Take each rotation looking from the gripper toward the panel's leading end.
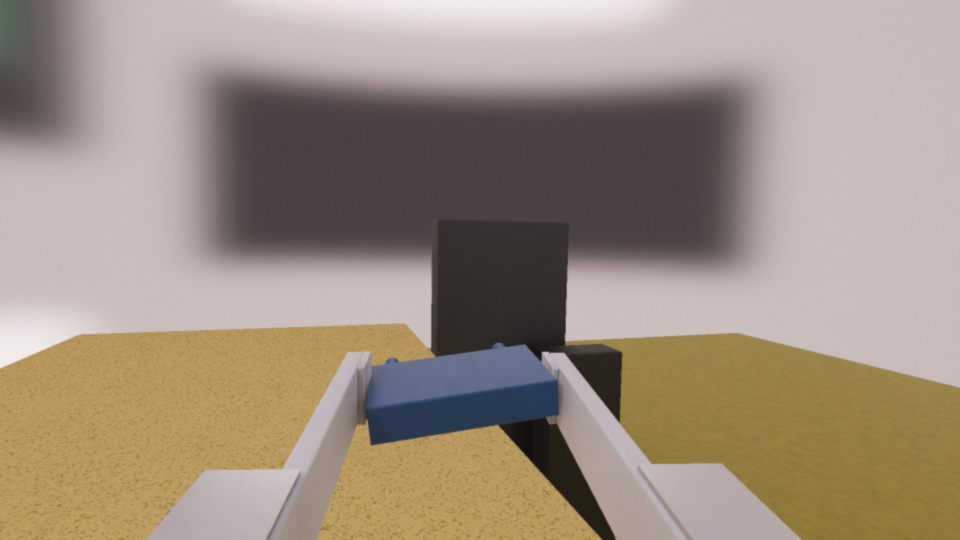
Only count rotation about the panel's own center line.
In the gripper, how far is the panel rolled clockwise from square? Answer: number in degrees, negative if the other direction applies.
-7

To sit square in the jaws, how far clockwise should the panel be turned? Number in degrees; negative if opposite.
7
